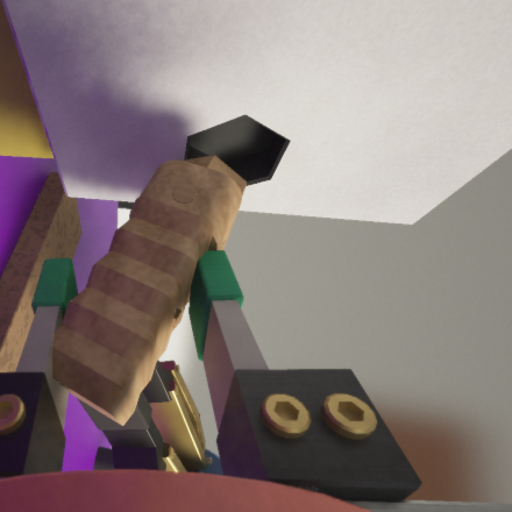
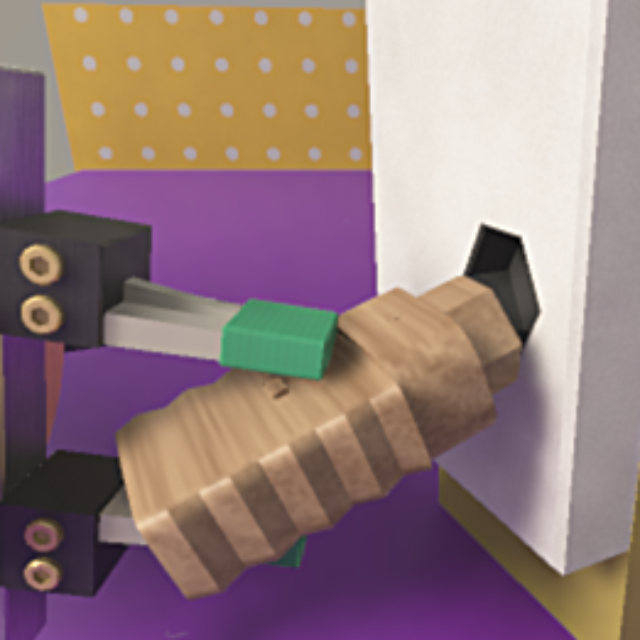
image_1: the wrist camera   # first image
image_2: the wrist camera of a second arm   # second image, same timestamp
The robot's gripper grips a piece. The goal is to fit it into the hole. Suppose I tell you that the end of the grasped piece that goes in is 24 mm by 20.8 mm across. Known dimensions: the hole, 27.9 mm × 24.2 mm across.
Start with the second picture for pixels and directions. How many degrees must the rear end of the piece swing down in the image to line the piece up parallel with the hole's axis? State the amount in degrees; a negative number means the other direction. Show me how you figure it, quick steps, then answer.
Leading end at (491, 326)
50 mm back along its center line: (261, 450)
If it were straight, that would be at (238, 373)
The difference has a component of 83.4 px down in the image
At about 5.71 px/mm, that's 83.4 / 5.71 = 14.6 mm
Its rear end leans asin(14.6 / 50) = 17° that way, so its leading end points up in the image
Answer: -17

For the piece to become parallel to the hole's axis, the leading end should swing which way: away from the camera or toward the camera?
away

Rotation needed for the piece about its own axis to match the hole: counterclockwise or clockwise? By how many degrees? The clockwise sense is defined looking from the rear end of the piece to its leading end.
1° clockwise

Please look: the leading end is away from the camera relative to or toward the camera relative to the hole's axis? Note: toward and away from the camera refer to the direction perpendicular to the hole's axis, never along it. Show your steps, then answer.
The second picture: leading end at (491, 326), hole at (498, 292)
The first picture: leading end at (208, 185), hole at (231, 159)
Let g be the gap along the axis, d the offset away from the second picture's camera, and s the offset downward in the second picture
s ≈ 6.5 mm
In the second picture it looks 2.6 mm out along the axis: 0.85 g + 0.52 d - 0.01 s = 2.6
In the first picture it looks 6.8 mm out along the axis: 0.73 g - 0.67 d + 0.13 s = 6.8
Solving: g = 5.1 mm, d = -3.3 mm
Answer: toward

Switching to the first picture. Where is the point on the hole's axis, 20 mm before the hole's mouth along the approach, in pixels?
(226, 218)

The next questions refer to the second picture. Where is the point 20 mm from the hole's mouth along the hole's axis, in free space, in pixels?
(411, 306)

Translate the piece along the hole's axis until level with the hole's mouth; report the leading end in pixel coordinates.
(512, 322)

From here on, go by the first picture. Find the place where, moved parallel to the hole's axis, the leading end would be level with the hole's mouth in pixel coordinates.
(209, 171)

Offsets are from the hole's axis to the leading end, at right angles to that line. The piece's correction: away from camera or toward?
Toward the camera.

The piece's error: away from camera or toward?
Away from the camera.
